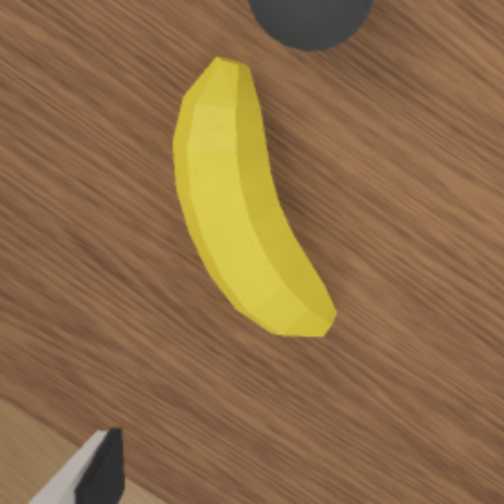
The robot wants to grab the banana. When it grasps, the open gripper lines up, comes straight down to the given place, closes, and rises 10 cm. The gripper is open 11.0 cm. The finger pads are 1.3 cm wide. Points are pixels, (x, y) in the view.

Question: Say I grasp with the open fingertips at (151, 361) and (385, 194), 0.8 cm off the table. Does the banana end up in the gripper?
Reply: Yes
